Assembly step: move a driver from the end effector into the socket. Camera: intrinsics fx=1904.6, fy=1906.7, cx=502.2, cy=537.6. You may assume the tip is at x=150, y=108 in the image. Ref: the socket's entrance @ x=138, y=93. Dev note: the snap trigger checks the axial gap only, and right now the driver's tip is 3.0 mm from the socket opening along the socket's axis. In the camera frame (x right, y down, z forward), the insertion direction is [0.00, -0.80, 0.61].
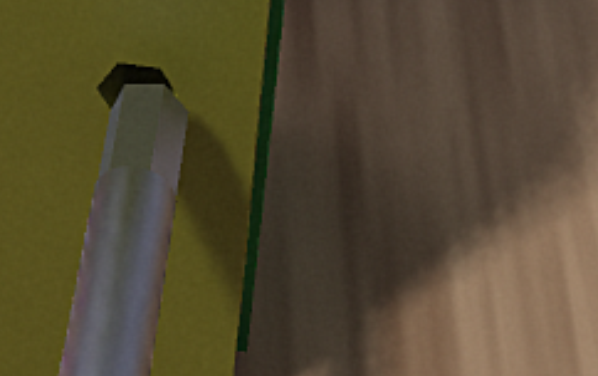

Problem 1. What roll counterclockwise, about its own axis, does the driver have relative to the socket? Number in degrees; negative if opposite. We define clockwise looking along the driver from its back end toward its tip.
10.0
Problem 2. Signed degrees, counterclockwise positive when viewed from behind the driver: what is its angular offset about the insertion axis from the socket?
+10.0
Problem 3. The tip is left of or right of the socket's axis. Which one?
right
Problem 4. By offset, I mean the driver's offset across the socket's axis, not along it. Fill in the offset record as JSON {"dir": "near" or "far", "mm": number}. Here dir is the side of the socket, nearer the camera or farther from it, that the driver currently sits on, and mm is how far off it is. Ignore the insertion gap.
{"dir": "near", "mm": 1}
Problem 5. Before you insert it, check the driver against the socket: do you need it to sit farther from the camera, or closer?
Farther
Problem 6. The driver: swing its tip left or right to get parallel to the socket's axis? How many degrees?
0.0°
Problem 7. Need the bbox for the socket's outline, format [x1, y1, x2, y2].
[98, 63, 178, 123]
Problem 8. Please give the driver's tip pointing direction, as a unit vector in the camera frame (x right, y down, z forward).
[0.00, -0.80, 0.61]
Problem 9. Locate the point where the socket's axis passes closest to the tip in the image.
x=134, y=118
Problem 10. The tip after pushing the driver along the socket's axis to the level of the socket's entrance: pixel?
x=154, y=83
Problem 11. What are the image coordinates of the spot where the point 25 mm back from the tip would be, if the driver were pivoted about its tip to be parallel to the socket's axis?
x=109, y=345
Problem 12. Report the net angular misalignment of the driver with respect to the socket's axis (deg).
0.0°
